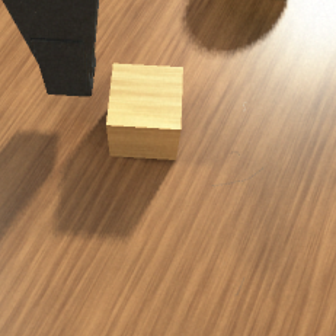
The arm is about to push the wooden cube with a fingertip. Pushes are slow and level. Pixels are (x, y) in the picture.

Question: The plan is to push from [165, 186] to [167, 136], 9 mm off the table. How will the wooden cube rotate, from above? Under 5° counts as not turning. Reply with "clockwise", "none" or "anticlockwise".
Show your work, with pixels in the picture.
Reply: In the picture, it goes mostly up.
The center of mass is at [145, 112]. Projected to the push's height, it's at [145, 119].
The push's line passes right of the center of mass.
Pushing up, right of the center of mass, turns it counterclockwise.
Answer: anticlockwise
